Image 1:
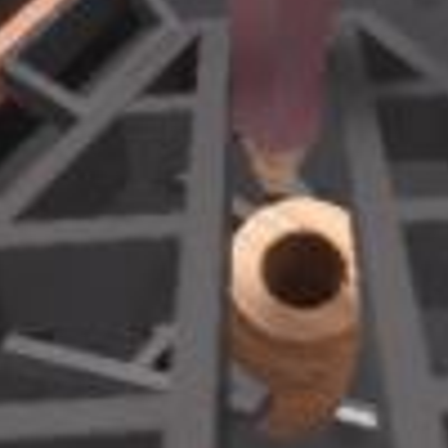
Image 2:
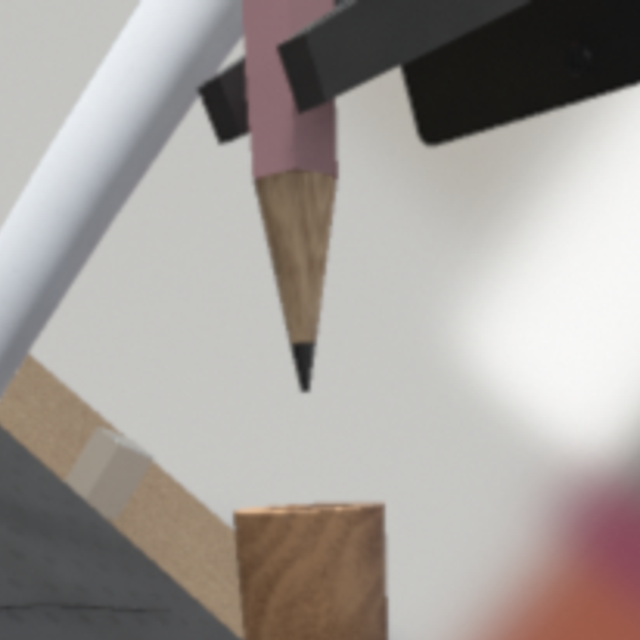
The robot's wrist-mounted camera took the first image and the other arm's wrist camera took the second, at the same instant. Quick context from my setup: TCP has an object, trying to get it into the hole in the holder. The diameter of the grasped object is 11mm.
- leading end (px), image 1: (273, 201)
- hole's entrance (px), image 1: (303, 268)
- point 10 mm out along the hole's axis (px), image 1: (308, 237)
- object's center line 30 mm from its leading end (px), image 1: (280, 72)
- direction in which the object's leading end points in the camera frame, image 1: [-0.03, 0.45, 0.89]
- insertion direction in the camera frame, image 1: [-0.05, 0.46, 0.89]
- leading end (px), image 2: (305, 392)
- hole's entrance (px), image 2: (308, 507)
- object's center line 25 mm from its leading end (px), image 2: (294, 150)
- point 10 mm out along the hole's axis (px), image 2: (304, 428)
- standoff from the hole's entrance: 13.9 mm
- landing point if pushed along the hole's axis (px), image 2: (311, 509)
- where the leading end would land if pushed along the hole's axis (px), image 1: (270, 247)
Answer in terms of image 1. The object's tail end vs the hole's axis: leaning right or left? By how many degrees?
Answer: left, 1°
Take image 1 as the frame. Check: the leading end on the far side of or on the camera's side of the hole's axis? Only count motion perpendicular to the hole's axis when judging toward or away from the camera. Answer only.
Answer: far side
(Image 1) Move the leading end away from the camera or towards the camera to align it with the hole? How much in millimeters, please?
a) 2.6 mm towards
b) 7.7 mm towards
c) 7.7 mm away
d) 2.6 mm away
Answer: a
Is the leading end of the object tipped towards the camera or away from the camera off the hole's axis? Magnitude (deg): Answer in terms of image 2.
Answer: 0°
